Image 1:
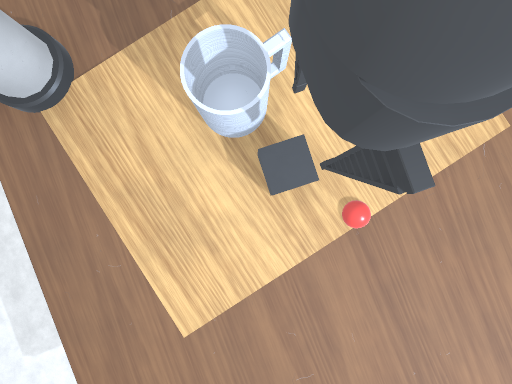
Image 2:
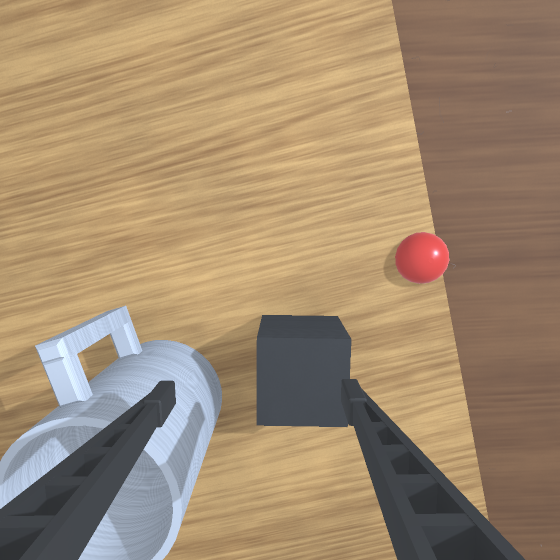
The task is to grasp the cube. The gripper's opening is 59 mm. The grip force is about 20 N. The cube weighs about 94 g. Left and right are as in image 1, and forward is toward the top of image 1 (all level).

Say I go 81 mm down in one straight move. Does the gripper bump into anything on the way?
Yes.
